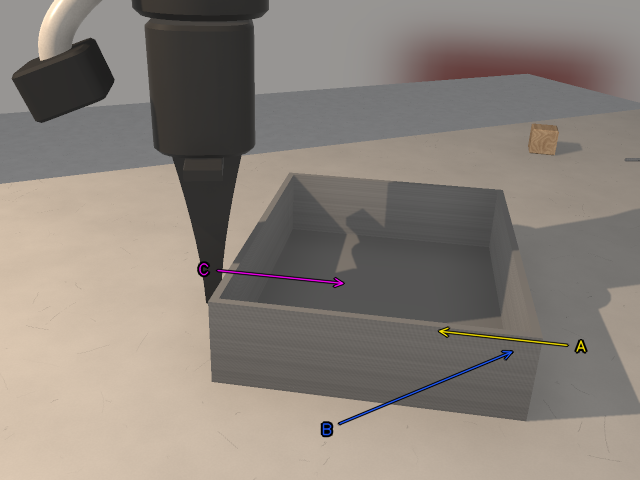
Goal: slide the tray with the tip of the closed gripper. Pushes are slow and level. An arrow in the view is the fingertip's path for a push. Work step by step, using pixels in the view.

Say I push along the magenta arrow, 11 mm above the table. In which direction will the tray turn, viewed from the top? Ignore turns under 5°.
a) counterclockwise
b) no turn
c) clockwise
Center of mass: (380, 282)
Path: (217, 270) to (342, 283)
The line of the push goes through the center of mass.
That leaves almost no lever to turn it.
Answer: b
